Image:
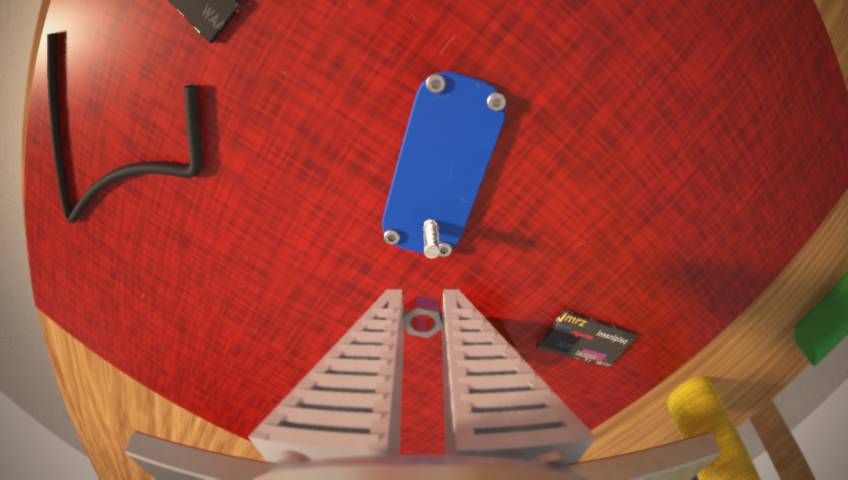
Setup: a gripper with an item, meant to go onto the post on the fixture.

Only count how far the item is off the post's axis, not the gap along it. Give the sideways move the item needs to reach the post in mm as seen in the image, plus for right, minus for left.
+3 mm
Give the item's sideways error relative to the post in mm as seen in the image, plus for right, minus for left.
-3 mm
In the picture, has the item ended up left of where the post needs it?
Yes
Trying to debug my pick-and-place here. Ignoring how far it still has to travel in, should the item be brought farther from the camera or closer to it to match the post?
Farther
